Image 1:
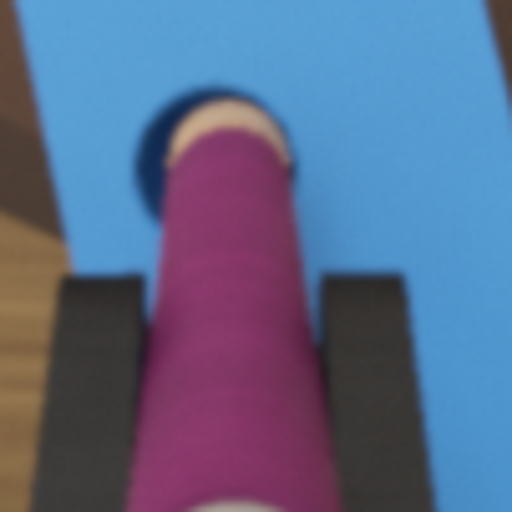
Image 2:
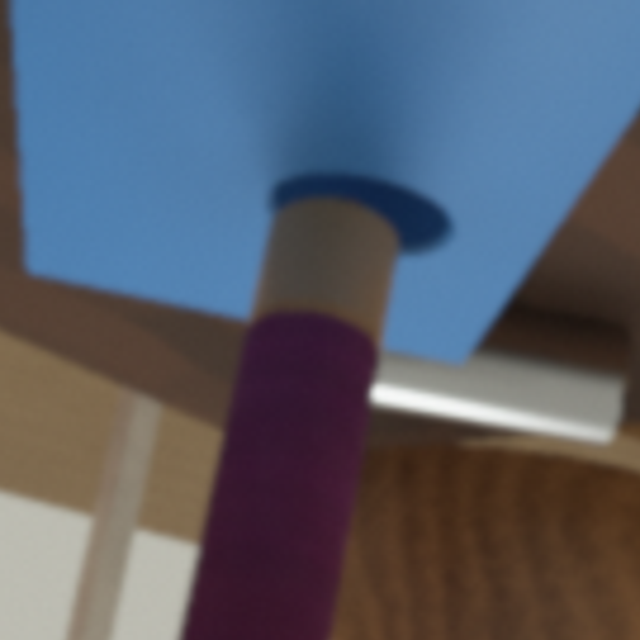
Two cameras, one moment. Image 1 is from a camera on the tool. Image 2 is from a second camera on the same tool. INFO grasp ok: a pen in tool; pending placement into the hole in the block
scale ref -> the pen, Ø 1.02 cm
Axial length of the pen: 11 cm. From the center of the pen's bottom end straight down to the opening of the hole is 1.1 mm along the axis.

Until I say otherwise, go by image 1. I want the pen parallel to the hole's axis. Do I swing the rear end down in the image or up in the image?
Up
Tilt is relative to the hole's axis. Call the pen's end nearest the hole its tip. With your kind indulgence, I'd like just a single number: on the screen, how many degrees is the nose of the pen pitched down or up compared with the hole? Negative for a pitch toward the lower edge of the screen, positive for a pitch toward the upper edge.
+11°
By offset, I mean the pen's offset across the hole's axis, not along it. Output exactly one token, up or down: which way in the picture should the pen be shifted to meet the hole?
down
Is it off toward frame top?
Yes
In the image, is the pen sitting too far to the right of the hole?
Yes
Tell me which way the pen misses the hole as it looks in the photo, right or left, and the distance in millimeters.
Right, 1.3 millimeters
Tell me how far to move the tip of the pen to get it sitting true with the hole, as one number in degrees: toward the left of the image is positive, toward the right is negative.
-4°
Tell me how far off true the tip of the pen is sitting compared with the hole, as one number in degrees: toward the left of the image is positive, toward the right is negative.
4°
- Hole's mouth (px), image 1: (214, 169)
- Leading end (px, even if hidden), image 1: (229, 157)
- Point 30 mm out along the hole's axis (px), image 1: (185, 180)
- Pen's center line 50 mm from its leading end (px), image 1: (231, 333)
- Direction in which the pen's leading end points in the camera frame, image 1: [-0.02, -0.02, 1.00]
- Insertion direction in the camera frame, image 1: [0.05, 0.17, 0.98]
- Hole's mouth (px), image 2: (359, 217)
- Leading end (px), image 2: (335, 229)
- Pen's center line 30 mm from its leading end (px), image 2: (266, 576)
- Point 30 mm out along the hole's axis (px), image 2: (288, 591)
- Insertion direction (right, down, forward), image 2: [0.19, -0.94, 0.28]
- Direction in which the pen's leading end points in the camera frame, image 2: [0.19, -0.86, 0.47]
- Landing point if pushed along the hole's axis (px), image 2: (338, 216)
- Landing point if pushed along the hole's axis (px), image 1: (230, 157)
